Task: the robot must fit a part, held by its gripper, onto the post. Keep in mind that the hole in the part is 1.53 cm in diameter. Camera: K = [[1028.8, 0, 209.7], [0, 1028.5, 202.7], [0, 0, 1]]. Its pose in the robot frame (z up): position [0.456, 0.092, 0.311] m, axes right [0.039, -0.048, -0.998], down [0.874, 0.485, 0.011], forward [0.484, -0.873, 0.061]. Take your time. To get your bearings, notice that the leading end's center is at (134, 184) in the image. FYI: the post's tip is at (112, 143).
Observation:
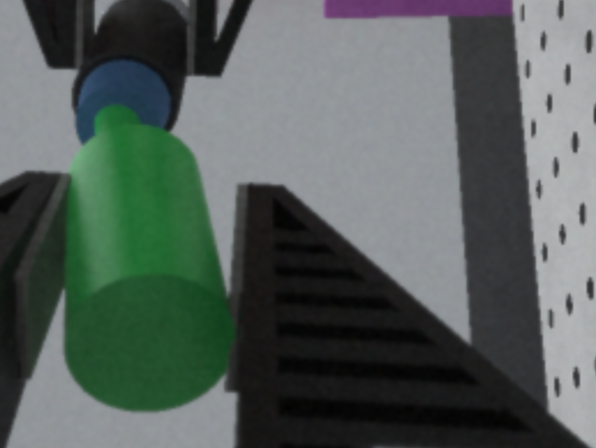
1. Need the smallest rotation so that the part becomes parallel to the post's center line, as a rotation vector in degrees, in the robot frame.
[9, 0, 1]
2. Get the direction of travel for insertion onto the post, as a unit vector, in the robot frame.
[0.00, -1.00, -0.01]
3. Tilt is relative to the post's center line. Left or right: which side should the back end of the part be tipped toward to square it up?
Left
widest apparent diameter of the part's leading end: 134 px
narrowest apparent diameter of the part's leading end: 117 px
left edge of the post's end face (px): (98, 139)
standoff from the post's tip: 12.0 mm
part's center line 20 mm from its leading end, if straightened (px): (114, 264)
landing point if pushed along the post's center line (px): (144, 145)
